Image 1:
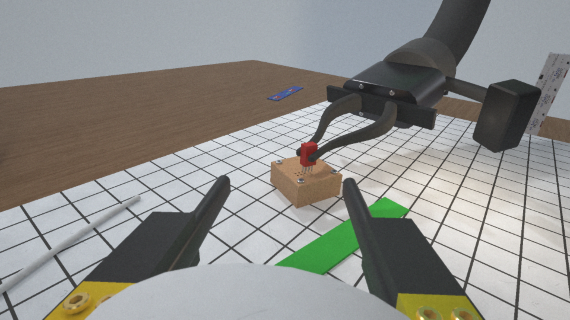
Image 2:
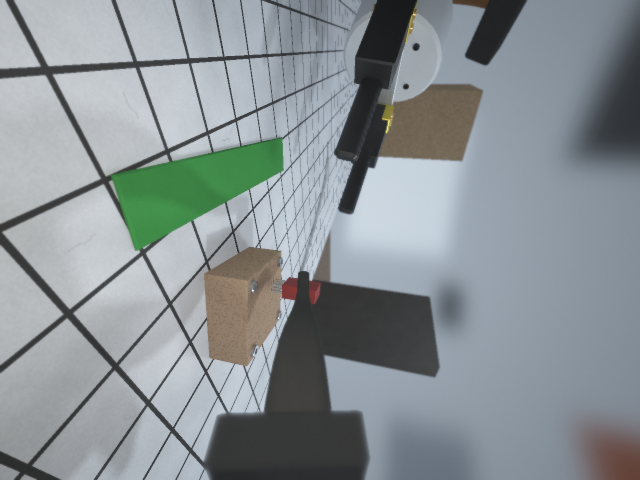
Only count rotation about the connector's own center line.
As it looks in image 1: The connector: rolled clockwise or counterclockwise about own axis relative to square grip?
Clockwise
